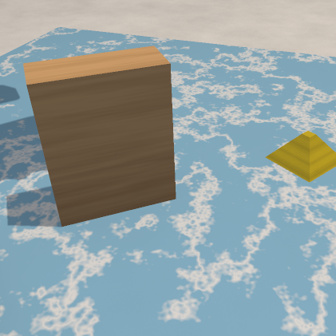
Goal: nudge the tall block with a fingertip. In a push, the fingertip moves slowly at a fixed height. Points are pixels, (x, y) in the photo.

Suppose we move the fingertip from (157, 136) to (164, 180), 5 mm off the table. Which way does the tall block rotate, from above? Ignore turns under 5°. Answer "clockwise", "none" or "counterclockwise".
clockwise
